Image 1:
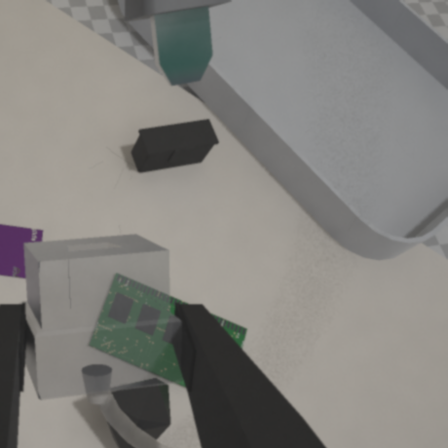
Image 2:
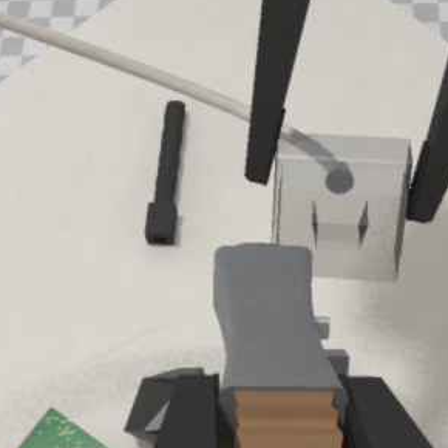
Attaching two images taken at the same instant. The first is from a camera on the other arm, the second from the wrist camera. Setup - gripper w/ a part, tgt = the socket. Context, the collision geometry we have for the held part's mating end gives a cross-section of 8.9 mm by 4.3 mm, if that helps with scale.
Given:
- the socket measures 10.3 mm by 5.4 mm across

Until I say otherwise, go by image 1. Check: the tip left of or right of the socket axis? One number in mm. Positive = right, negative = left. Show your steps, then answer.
Tip at [183, 83], socket at [91, 246]
Gap along the axis ≈ 27.7 mm
Pushed straight in, it lands at [185, 252]
Its miss has a component of 93.1 px right
Scale that way ≈ 5.74 px/mm
Offset = 93.1 / 5.74 = 16.2 mm
So: 16.2
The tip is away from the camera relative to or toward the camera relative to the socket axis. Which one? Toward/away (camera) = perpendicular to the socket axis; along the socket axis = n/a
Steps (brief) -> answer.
Image 1: tip at [183, 83], socket at [91, 246]
Image 2: tip at [258, 249], socket at [338, 236]
Let g be the gap along the axis, d the offset away from image 1's camera, and s the offset to the right in image 1
s ≈ 16.2 mm
In image 1 it looks 25.6 mm out along the axis: 0.98 g + 0.19 d - 0.01 s = 25.6
In image 2 it looks 2.1 mm out along the axis: 0.48 g + 0.82 d - 0.33 s = 2.1
Solving: g = 27.7 mm, d = -7.1 mm
So: toward
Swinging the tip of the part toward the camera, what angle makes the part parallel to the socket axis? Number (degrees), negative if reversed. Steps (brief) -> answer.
If it were straight, the part would be seen about 94° from end-on
It's seen about 87° from end-on
Its tail end leans 94 - 87 = 7° toward the camera, so its tip points away from the camera
So: 7
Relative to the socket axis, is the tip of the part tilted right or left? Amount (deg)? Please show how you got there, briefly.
Tip at [183, 83]
10 mm back along its center line: [176, 18]
If it were straight, that would be at [182, 18]
The difference has a component of 6.4 px left
At about 6.53 px/mm, that's 6.4 / 6.53 = 1.0 mm
Its tail end leans asin(1.0 / 10) = 6° that way, so its tip points right
So: right, 6°
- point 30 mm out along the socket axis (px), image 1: [85, 78]
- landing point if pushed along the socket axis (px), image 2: [269, 174]
